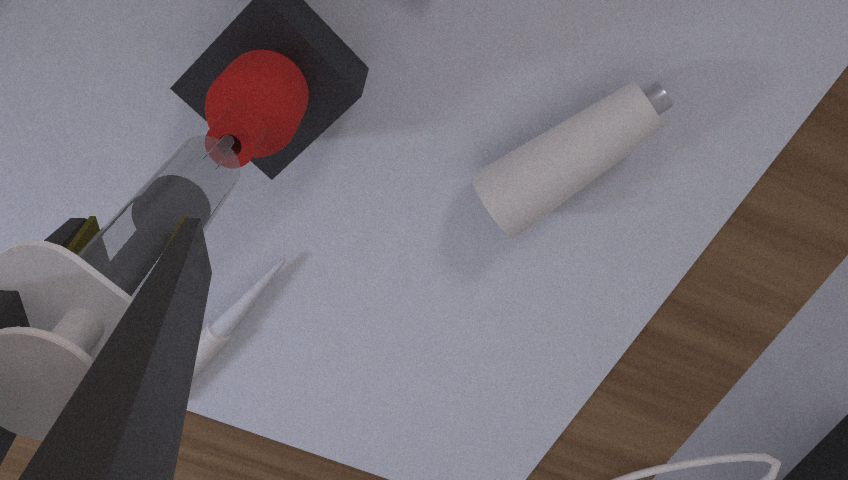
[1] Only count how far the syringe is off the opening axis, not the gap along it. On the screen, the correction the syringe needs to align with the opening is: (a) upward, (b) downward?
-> (b) downward

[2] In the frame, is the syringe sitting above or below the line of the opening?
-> Above

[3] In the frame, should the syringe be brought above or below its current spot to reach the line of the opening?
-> Below
